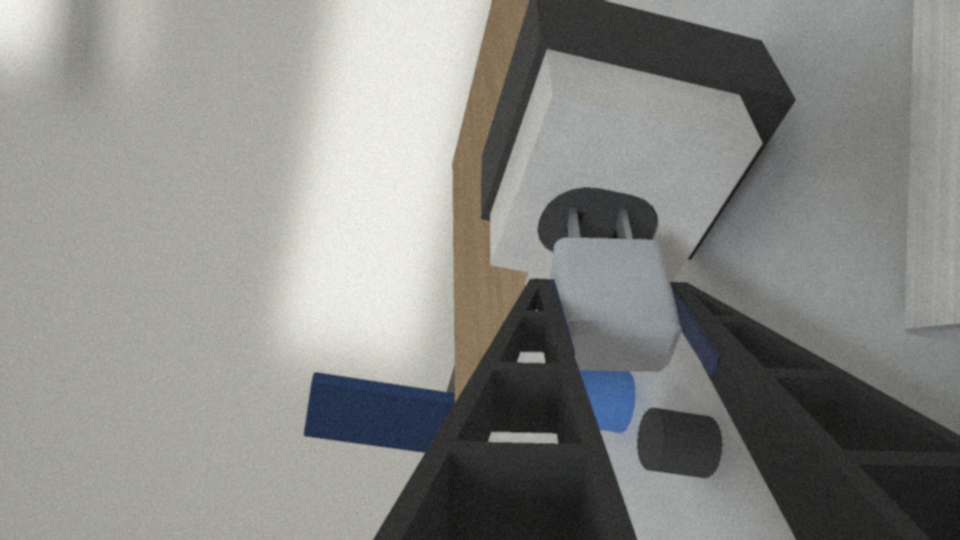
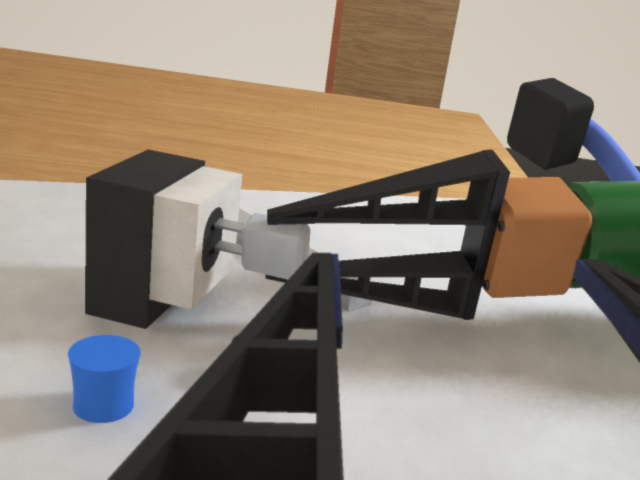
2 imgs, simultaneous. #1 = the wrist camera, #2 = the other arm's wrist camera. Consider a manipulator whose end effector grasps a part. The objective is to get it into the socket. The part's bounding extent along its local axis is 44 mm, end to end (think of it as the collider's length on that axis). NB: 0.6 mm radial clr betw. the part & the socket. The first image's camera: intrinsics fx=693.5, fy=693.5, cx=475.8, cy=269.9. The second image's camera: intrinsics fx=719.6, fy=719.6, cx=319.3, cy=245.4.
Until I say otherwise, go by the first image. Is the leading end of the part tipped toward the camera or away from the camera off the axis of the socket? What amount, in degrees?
0°
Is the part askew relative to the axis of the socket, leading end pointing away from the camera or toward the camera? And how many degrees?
0°
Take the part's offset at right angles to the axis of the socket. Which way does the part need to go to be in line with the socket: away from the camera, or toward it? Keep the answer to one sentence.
It needs to go away from the camera.
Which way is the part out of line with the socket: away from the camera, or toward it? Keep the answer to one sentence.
It is out of line toward the camera.
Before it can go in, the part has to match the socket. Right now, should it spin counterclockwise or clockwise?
clockwise
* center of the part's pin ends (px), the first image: (596, 216)
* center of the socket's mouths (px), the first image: (597, 227)
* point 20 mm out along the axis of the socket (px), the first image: (606, 283)
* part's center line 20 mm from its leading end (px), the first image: (605, 271)
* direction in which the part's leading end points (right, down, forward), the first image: [0.01, -0.71, 0.70]
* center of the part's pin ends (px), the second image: (216, 233)
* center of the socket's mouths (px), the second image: (212, 239)
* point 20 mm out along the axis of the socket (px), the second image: (252, 248)
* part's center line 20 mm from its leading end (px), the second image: (256, 242)
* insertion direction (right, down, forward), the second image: [-0.96, -0.21, 0.18]
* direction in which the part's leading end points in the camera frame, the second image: [-0.96, -0.21, 0.18]
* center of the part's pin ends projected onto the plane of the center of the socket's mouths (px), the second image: (216, 233)
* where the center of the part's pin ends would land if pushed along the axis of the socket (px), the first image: (596, 216)
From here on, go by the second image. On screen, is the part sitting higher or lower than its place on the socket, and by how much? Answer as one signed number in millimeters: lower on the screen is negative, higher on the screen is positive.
+3 mm
